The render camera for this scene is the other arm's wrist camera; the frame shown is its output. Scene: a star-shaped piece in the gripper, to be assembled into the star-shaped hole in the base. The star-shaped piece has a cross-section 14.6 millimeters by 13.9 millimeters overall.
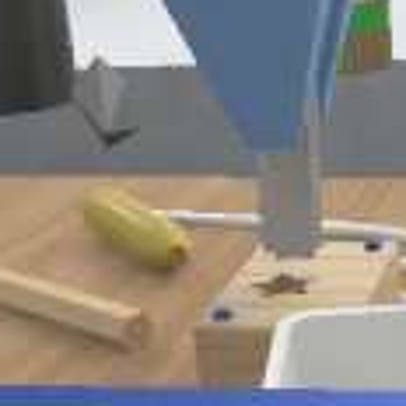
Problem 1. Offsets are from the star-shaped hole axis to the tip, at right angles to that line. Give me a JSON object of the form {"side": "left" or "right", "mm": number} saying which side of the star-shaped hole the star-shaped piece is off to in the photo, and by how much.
{"side": "right", "mm": 3.0}

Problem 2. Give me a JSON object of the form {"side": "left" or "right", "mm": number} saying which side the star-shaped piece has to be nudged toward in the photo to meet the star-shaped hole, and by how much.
{"side": "left", "mm": 3.0}

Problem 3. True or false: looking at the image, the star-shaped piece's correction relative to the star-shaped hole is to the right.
False
